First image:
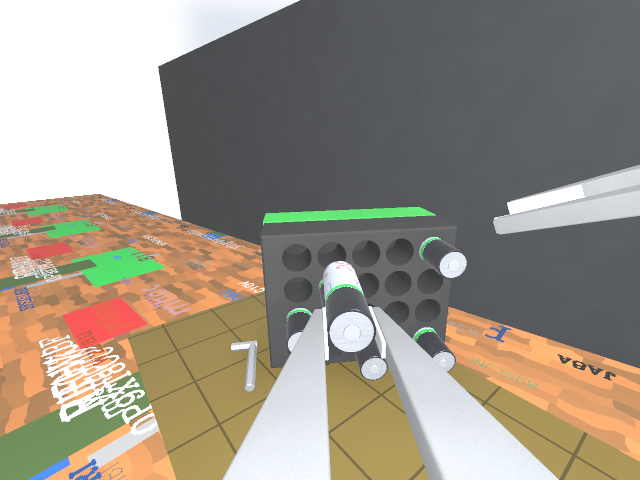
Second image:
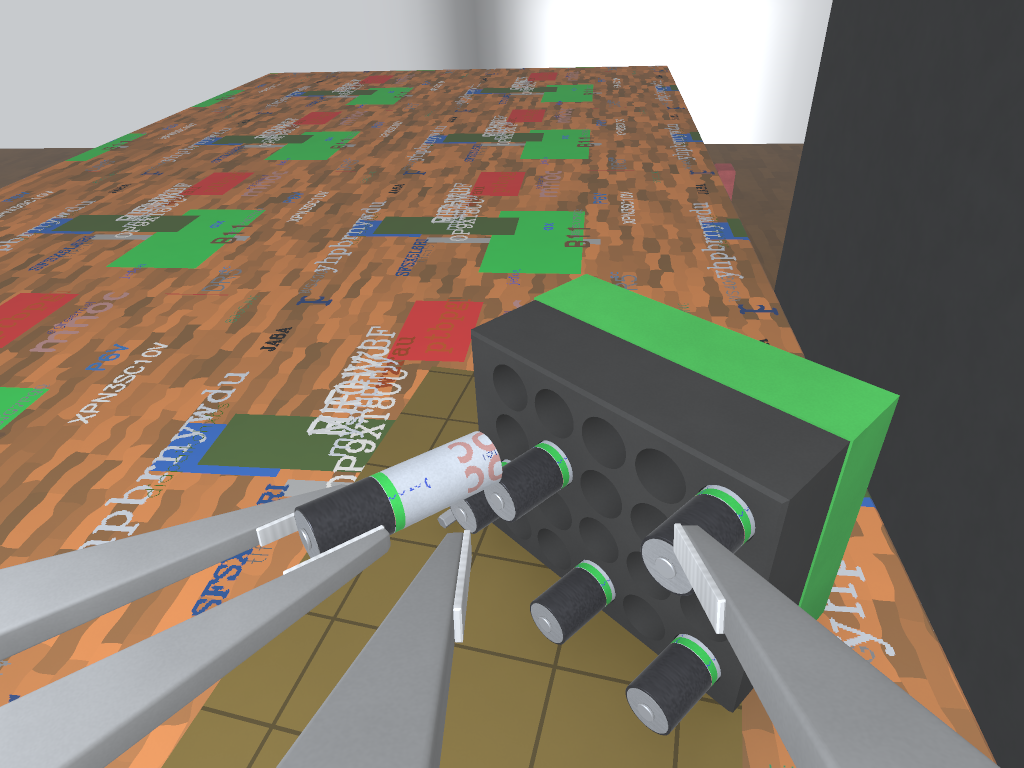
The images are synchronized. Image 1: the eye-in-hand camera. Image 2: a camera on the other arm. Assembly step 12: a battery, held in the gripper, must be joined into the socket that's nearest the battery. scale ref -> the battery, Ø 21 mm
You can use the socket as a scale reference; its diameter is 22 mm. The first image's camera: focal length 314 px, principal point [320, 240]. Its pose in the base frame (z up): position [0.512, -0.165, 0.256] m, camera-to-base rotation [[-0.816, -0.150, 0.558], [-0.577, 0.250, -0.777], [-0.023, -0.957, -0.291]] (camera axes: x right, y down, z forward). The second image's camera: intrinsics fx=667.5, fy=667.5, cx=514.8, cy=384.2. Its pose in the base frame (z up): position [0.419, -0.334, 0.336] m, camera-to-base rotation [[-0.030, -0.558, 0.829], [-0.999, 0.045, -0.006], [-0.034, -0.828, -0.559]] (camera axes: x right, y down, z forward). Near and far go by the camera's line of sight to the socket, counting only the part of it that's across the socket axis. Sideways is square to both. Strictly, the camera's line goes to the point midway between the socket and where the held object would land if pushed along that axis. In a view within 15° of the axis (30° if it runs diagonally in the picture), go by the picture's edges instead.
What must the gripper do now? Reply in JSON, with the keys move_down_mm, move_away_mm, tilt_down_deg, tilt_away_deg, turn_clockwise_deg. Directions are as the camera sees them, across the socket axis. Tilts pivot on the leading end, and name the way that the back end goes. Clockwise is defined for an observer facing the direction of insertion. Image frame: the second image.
{"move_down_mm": -0.9, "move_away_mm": -0.8, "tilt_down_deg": 6, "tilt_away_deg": -1, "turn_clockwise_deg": 0}
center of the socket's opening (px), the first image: [331, 256]
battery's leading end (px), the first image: [339, 276]
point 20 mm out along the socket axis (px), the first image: [335, 265]
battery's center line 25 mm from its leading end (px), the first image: [342, 291]
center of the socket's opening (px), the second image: [553, 413]
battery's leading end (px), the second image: [486, 457]
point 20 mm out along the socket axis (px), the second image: [517, 435]
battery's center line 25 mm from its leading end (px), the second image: [428, 483]
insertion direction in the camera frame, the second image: [0.74, -0.40, 0.55]
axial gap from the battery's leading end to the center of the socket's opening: 36 mm
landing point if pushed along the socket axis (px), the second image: [553, 416]
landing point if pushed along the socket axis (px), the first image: [331, 257]
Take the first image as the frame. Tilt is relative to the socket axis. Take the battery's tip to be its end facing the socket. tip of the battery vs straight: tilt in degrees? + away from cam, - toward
+5°
